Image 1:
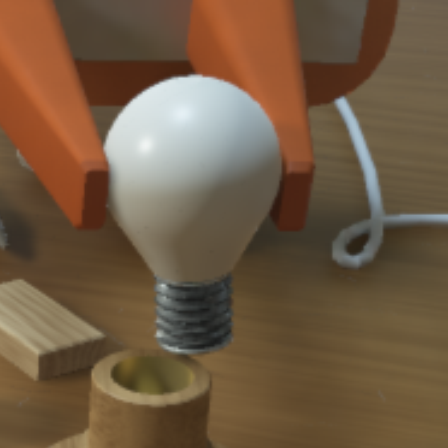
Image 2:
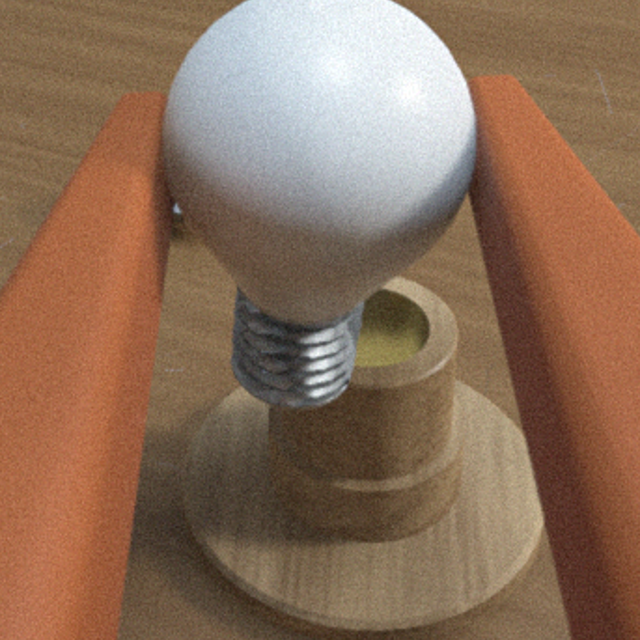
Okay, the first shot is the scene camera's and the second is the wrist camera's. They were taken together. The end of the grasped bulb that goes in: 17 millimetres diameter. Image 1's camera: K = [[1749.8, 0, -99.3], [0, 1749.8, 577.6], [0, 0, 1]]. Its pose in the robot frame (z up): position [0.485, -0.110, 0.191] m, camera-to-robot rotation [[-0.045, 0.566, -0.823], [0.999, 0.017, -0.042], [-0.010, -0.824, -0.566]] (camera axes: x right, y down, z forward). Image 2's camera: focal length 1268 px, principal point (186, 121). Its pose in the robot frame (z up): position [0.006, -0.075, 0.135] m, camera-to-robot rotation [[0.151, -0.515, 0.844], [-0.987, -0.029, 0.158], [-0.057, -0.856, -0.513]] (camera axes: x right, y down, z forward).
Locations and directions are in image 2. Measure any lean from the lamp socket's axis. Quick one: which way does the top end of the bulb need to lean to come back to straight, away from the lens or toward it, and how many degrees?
Away from the lens, 4°
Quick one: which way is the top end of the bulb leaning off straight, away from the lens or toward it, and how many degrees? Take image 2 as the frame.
Toward the lens, 4°
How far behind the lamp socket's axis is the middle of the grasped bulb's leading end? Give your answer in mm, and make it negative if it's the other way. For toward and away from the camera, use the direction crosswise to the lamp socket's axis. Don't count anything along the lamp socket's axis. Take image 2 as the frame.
-11.4
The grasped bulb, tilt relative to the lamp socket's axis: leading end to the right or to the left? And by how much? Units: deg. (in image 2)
Left, 6 deg
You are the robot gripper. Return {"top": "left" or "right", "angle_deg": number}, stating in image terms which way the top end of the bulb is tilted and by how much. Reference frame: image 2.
{"top": "right", "angle_deg": 6}
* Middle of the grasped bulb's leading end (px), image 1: (194, 341)
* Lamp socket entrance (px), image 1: (151, 374)
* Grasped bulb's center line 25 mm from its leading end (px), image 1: (192, 231)
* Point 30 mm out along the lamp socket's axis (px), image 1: (162, 244)
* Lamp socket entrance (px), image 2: (367, 325)
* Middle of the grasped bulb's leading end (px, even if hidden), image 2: (291, 366)
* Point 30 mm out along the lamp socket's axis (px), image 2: (371, 149)
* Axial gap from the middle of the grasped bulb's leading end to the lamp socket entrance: 2.1 mm
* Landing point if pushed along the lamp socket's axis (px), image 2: (291, 377)
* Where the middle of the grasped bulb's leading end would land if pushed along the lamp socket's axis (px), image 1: (193, 349)
